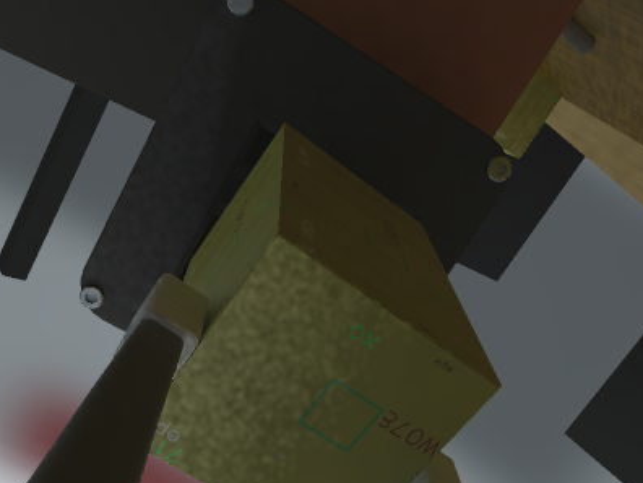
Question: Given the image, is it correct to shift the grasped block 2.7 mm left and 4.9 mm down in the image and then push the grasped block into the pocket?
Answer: No. Swing the grasped block's back end 5° up in the image, pivoting on its leading end. Roll it 5° counterclockwise, as seen from its back end. Then make that move, and slide it straight in.
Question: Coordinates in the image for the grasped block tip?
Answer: (304, 242)
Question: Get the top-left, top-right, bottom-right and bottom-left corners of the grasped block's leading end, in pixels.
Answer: (284, 121), (421, 223), (321, 346), (190, 260)
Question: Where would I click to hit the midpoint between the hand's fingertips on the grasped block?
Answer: (301, 394)
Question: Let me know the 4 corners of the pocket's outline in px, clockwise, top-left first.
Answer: (261, 126), (410, 218), (321, 356), (178, 278)
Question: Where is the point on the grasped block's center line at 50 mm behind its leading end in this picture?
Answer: (307, 320)
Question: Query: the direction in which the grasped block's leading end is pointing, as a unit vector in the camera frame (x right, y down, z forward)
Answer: [-0.01, -0.48, 0.88]
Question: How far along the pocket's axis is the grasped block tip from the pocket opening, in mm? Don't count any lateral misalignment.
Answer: Can't tell exactly from nearly end-on: probably 5 to 27 mm. A side view would settle it.
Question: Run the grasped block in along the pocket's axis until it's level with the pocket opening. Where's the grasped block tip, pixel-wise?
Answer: (303, 231)
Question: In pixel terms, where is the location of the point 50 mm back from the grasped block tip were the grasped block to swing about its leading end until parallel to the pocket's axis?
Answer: (312, 299)
